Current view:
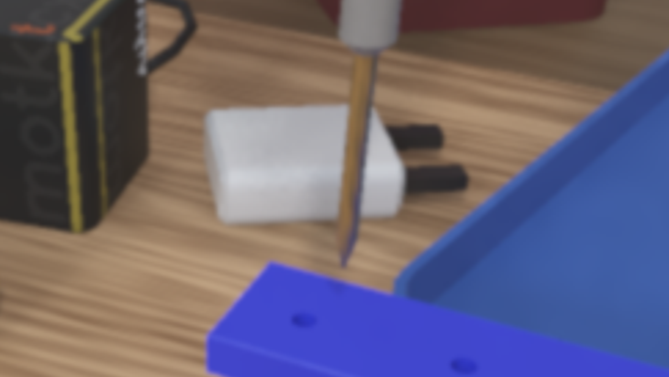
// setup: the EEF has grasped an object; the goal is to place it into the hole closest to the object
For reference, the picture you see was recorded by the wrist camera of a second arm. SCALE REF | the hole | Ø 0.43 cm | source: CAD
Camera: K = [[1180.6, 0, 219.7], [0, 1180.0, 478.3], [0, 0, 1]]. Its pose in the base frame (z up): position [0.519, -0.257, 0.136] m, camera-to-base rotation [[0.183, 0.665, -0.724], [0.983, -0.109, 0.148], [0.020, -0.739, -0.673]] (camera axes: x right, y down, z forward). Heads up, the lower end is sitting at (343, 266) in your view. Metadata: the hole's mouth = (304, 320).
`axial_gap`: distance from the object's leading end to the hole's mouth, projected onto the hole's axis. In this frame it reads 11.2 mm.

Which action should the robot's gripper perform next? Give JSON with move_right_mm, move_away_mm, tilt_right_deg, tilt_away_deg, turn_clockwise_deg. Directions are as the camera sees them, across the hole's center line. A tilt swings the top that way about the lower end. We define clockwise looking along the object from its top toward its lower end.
{"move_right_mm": -5.6, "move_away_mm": 0.5, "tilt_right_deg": 0, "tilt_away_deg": 0, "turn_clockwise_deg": 0}
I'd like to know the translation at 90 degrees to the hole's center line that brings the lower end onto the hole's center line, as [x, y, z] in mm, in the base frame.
[-2.2, -5.2, 0.0]
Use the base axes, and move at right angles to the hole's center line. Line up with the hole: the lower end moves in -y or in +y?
-y
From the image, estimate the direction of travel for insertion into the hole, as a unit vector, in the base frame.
[0.00, 0.00, -1.00]
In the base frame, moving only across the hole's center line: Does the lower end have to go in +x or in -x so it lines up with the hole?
-x
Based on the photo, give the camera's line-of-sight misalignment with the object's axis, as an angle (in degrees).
58
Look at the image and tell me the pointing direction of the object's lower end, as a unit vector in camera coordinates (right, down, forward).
[-0.02, 0.74, 0.67]
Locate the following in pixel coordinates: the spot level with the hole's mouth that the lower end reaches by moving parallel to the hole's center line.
(337, 324)
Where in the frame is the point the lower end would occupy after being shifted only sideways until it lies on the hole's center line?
(308, 262)
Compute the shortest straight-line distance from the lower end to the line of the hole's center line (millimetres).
5.6
